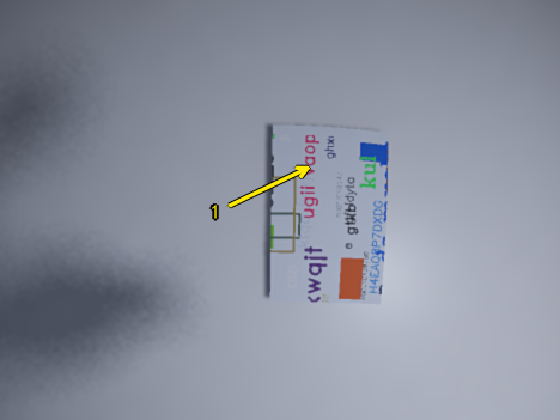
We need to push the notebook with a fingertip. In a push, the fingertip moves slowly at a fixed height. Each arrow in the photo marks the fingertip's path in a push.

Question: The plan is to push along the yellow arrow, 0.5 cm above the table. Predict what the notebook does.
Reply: It slides, and turns clockwise by about 25° (seen from above).
